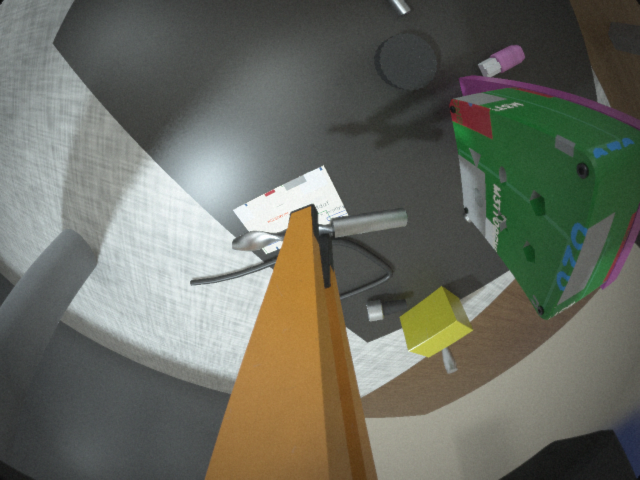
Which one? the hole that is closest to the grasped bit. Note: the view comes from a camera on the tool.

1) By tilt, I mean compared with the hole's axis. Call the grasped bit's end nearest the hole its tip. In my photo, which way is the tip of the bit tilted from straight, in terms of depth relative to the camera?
Away from the camera
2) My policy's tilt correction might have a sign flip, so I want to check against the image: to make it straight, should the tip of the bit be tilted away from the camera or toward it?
The tip should be tilted toward the camera.
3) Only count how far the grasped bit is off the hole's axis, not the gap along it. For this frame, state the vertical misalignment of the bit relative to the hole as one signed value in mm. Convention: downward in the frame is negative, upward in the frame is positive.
+3.1 mm
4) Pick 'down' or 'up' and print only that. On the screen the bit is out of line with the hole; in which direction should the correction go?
down
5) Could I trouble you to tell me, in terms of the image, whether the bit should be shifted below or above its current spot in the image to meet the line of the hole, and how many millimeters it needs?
Below, 3.1 mm
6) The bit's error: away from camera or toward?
Away from the camera.
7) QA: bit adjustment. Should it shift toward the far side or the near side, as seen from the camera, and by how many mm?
Near side, 4.1 mm
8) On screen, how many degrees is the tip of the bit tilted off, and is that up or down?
9°, down
